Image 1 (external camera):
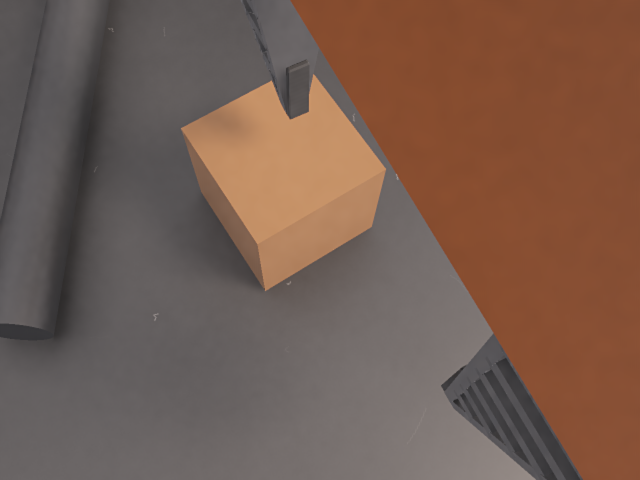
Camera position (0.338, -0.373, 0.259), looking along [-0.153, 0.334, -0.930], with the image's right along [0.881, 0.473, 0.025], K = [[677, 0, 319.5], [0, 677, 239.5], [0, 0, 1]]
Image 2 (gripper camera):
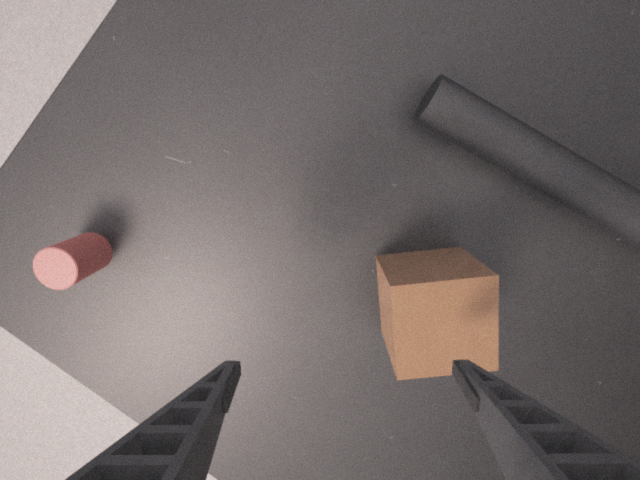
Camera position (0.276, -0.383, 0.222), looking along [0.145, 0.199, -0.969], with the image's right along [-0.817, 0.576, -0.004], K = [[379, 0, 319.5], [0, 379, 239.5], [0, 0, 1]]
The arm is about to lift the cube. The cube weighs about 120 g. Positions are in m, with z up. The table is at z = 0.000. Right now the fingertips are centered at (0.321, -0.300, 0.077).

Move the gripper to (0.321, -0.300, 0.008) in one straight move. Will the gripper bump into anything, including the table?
Yes

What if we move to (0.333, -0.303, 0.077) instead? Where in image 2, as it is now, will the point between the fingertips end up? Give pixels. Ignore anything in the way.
(318, 376)

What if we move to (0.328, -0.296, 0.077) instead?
(337, 382)

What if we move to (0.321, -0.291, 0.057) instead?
(354, 356)

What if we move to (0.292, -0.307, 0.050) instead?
(384, 295)

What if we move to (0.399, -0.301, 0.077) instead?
(205, 453)

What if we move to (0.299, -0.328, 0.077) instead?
(352, 290)

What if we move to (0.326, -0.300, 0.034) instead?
(333, 326)

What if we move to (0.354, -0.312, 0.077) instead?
(269, 386)
